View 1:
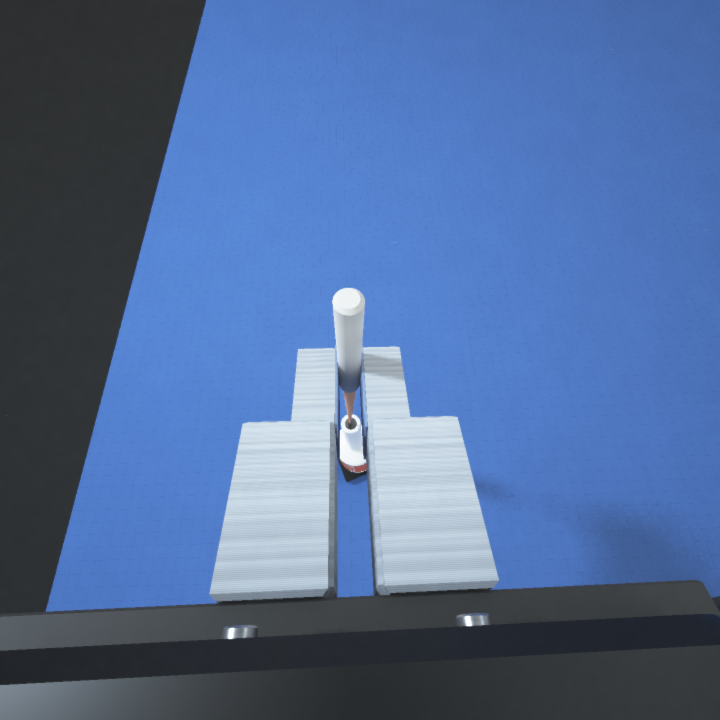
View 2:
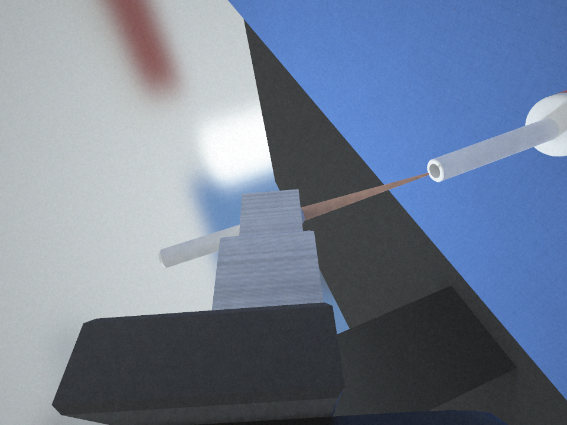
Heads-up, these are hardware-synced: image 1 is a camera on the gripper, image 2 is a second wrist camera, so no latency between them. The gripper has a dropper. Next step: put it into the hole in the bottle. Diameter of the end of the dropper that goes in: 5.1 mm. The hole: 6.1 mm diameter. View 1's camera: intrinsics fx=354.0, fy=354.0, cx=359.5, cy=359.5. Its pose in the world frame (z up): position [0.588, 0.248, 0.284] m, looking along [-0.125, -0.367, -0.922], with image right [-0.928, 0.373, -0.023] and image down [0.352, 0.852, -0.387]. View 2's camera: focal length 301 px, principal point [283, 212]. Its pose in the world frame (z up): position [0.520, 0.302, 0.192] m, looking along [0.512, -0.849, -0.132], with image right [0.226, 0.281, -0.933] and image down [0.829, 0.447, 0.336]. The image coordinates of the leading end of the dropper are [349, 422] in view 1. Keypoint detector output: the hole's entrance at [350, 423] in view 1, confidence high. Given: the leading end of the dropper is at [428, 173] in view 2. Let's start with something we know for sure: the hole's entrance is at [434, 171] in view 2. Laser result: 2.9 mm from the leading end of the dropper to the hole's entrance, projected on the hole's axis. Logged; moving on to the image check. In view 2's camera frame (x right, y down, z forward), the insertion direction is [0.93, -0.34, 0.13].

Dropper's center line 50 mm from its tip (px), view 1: [349, 388]
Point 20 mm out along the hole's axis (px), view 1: [348, 413]
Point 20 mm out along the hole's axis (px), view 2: [390, 187]
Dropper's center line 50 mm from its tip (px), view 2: [312, 211]
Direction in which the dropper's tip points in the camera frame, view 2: [0.94, -0.30, 0.16]
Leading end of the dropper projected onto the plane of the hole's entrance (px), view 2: [434, 171]
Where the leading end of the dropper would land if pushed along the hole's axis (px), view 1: [350, 423]
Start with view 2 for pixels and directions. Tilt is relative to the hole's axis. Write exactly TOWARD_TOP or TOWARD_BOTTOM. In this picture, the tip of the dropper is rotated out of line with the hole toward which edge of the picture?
TOWARD_BOTTOM
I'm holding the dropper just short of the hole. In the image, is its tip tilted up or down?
Down
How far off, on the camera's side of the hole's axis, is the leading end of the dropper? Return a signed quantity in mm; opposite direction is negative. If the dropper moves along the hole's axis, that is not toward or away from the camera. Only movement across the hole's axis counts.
-0.2
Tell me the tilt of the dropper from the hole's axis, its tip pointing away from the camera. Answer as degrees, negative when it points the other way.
2
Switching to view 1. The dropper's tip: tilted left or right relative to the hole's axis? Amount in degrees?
Left, 3 degrees
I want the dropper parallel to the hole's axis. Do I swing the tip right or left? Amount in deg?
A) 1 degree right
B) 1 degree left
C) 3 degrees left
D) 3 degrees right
D
